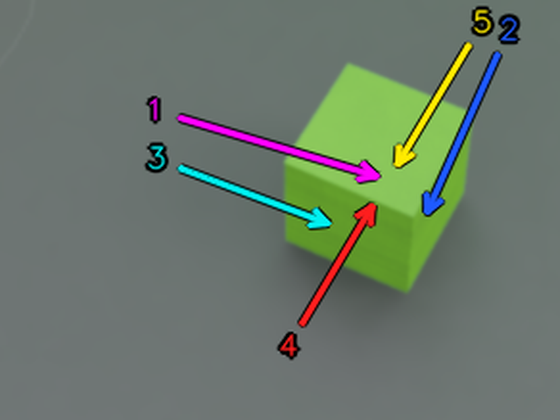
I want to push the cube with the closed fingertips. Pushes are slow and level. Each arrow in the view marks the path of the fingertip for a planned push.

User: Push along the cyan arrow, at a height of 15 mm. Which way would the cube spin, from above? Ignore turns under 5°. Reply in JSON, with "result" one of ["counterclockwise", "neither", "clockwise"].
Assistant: {"result": "counterclockwise"}
